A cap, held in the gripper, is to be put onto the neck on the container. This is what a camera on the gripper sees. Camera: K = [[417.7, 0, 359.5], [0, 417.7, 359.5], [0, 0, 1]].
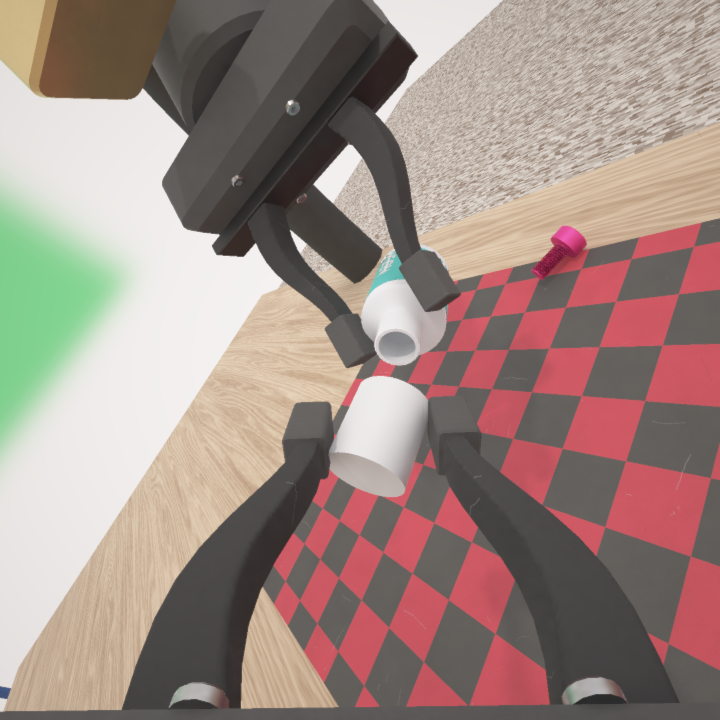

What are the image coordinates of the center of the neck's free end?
(397, 347)
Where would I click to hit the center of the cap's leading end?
(394, 399)
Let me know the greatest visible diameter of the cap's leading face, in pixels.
76
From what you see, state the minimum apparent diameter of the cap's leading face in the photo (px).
39
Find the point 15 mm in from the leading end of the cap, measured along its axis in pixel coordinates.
(376, 444)
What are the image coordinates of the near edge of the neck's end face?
(401, 328)
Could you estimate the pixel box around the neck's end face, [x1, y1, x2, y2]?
[374, 327, 420, 366]
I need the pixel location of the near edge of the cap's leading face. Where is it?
(397, 378)
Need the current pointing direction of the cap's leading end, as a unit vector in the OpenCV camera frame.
[0.37, -0.74, 0.57]
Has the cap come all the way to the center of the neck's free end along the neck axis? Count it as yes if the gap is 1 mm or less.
no
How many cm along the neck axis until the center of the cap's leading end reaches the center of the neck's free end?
2.76 cm
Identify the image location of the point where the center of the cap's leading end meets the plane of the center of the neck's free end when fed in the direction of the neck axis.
(405, 346)
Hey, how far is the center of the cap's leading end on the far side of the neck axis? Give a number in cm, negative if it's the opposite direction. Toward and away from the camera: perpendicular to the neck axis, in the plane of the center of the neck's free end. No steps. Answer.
-0.11
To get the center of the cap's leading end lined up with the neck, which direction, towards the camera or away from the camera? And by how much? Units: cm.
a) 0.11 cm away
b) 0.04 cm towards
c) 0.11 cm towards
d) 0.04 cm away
a
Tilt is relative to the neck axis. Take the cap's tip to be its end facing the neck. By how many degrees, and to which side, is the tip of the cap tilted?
9° to the right
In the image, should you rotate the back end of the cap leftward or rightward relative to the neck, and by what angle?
Rightward, 9°
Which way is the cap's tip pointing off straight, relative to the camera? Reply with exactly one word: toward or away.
toward
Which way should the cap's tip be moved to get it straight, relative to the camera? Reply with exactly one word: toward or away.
away
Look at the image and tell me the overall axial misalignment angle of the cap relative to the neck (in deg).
18
